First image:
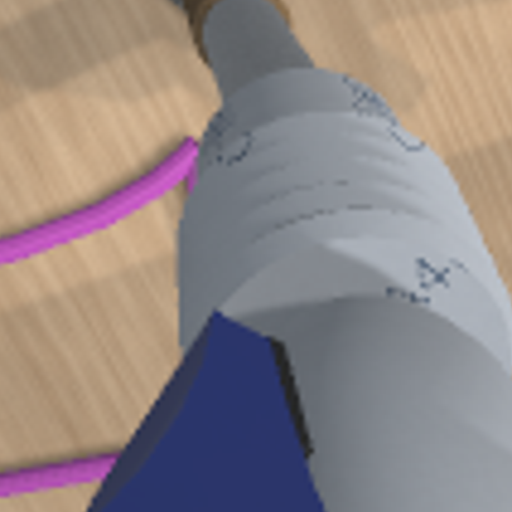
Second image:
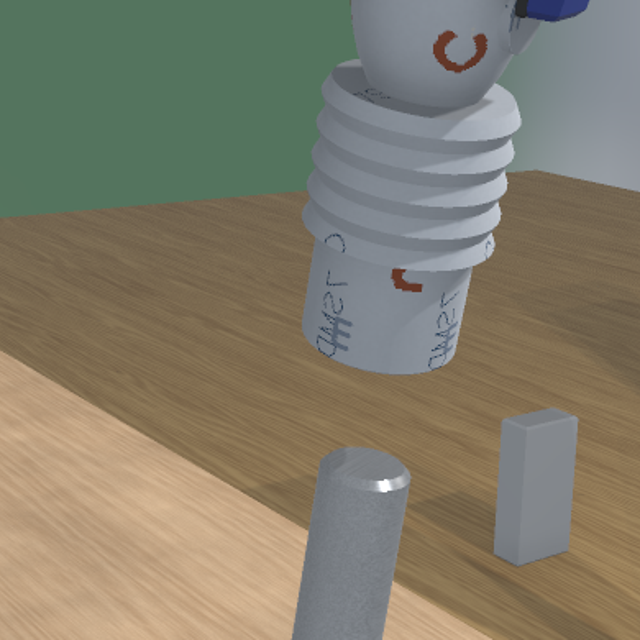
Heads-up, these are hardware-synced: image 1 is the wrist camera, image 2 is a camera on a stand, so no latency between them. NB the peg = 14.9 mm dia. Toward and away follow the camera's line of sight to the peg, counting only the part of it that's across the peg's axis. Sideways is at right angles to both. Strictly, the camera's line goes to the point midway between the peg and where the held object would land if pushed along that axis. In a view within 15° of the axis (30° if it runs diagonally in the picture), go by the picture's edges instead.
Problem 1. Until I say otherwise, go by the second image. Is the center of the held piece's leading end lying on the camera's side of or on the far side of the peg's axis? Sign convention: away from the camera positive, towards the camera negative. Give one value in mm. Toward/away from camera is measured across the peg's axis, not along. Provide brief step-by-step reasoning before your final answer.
The second image: leading end at (378, 336), peg at (366, 463)
The first image: leading end at (303, 168), peg at (289, 129)
Let g be the gap along the axis, d the offset away from the second image's camera, and s the offset to the right in the second image
s ≈ -1.4 mm
In the second image it looks 19.7 mm out along the axis: 0.91 g + 0.4 d = 19.7
In the first image it looks 4.7 mm out along the axis: 0.3 g - 0.73 d + 0.61 s = 4.7
Solving: g = 21.2 mm, d = 1.1 mm
=> 1.1
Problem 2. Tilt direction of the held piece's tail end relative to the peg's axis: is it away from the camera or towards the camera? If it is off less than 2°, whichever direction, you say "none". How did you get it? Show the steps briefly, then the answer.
If it were straight, the held piece would be seen about 71° from end-on
It's seen about 63° from end-on
Its tail end leans 71 - 63 = 8° towards the camera, so its leading end points away from the camera
=> towards
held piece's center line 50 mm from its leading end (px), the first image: (370, 443)
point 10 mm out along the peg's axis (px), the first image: (299, 151)
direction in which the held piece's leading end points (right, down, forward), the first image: [0.02, -0.59, 0.81]
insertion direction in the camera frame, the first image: [0.01, -0.47, 0.88]
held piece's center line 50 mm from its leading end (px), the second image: (434, 31)
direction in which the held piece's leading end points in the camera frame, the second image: [-0.15, 0.91, 0.39]
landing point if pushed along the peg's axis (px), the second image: (358, 459)
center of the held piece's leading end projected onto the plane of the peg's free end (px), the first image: (280, 119)
